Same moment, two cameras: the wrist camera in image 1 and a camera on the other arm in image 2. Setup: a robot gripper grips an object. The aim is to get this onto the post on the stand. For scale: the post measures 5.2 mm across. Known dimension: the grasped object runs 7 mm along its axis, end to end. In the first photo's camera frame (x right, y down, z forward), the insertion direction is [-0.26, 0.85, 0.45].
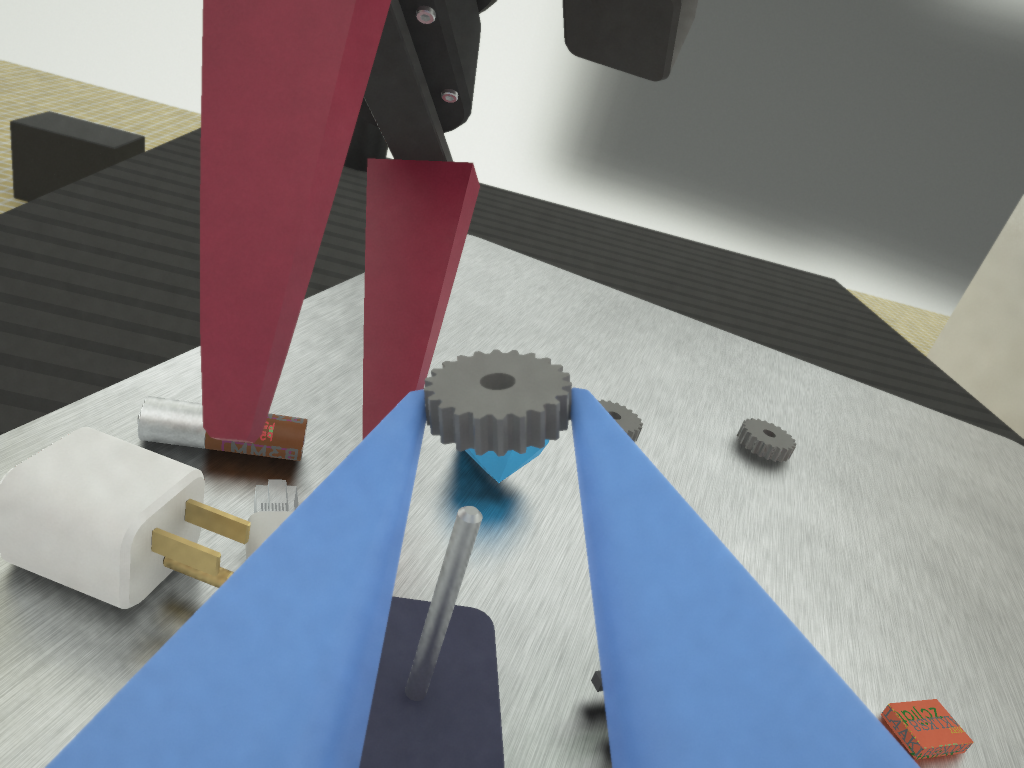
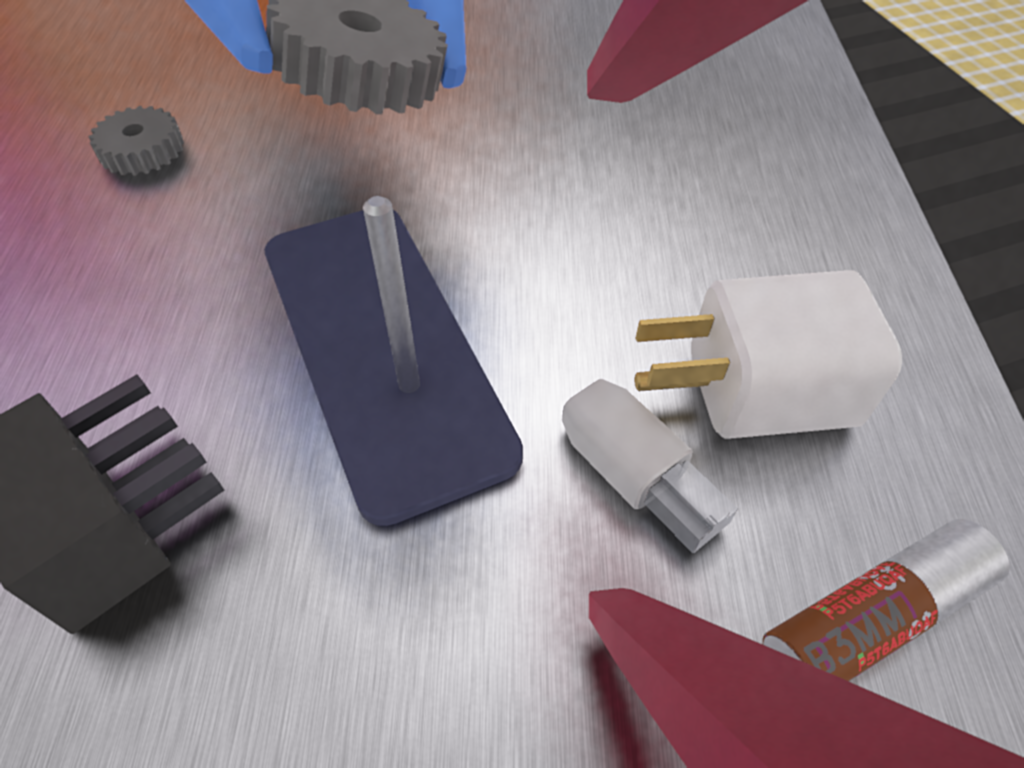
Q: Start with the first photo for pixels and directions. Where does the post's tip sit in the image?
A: [471, 510]
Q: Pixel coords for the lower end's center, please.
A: [498, 415]
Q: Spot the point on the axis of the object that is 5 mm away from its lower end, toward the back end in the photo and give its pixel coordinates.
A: [498, 392]
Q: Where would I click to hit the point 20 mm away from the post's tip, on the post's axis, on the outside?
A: [496, 429]
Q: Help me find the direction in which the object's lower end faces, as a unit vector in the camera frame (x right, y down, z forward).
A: [0.02, 0.88, 0.47]
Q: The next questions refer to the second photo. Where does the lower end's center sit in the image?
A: [354, 67]
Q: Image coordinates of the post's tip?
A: [376, 201]
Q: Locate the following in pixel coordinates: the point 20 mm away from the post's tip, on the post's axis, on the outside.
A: [358, 101]
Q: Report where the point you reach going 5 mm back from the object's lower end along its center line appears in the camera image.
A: [358, 35]
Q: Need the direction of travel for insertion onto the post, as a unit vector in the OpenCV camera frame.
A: [-0.01, 0.59, 0.81]
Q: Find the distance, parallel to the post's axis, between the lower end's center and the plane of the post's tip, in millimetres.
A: 24.4 mm
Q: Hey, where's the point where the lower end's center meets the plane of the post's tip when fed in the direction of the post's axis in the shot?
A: [376, 192]
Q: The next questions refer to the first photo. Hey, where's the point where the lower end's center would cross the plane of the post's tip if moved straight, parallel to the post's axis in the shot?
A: [467, 517]
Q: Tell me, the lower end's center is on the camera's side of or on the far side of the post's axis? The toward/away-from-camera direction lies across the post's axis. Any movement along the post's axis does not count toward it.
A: camera's side
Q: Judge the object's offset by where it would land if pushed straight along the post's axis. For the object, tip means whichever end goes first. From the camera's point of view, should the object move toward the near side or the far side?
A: Toward the far side.
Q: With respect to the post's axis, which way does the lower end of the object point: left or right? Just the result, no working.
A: right
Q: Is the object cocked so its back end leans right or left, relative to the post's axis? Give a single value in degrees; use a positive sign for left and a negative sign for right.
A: 16
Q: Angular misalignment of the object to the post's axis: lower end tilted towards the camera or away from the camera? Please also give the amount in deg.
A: 3° away
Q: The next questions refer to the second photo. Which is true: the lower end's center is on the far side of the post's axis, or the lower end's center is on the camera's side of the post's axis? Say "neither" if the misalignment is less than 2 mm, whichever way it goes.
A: far side
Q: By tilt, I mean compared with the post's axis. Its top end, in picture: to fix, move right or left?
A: left
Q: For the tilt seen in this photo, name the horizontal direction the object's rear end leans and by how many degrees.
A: Right, 16°
